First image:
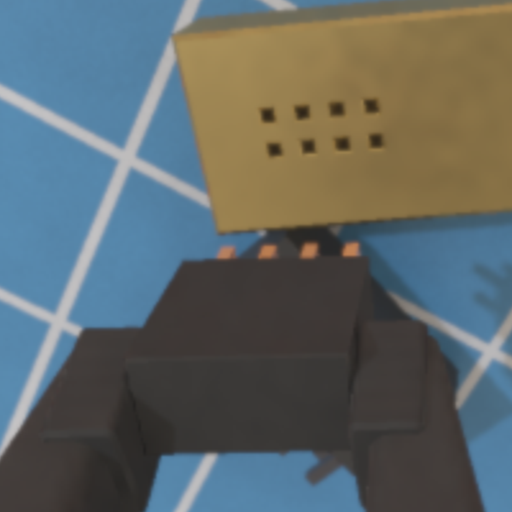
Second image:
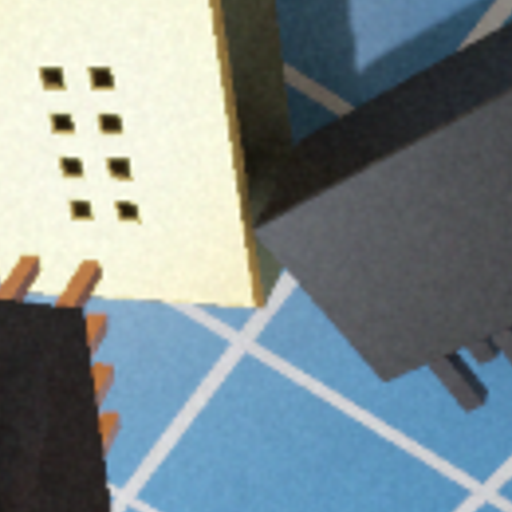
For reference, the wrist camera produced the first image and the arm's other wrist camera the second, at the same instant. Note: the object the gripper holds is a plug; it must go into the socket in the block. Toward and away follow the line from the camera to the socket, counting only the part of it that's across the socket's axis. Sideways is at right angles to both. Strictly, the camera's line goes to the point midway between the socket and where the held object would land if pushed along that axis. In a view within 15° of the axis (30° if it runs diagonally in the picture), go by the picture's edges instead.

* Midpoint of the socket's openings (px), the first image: (321, 129)
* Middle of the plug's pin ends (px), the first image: (293, 269)
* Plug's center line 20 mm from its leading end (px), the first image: (266, 344)
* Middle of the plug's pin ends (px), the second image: (73, 342)
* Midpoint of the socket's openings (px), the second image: (90, 146)
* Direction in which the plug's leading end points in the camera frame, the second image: [0.23, -0.69, 0.69]
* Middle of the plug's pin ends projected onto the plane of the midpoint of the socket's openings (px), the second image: (186, 153)
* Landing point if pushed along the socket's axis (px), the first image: (329, 194)

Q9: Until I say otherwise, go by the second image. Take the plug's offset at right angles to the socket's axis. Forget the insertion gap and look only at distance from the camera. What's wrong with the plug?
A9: Too close to the camera.

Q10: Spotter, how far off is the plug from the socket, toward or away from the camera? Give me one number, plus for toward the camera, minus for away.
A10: +5.5 mm

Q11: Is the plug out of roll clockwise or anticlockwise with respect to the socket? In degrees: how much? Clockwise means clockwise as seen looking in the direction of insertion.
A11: 4° clockwise
